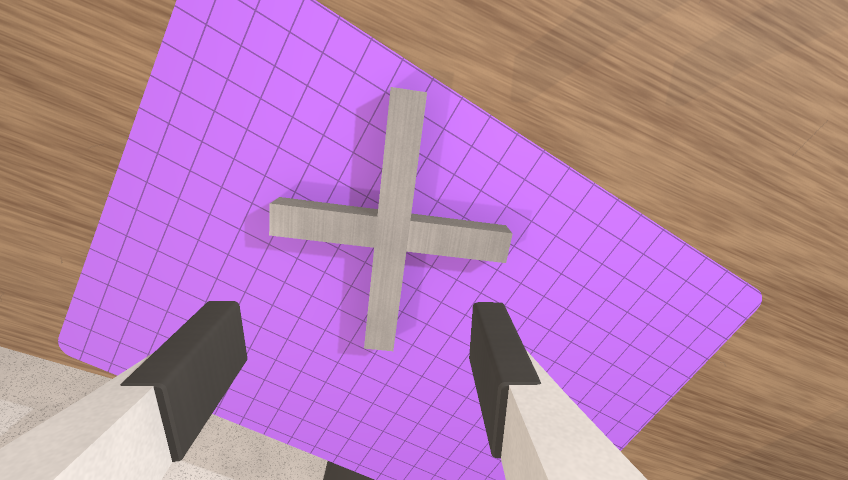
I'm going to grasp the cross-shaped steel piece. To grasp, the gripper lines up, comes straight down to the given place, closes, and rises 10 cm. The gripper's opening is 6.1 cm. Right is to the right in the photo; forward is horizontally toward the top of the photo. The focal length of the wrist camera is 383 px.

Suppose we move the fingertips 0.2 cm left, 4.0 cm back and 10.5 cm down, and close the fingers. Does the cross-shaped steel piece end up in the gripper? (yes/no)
yes

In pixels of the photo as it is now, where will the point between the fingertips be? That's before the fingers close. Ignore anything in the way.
(383, 290)

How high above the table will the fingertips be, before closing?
0.5 cm
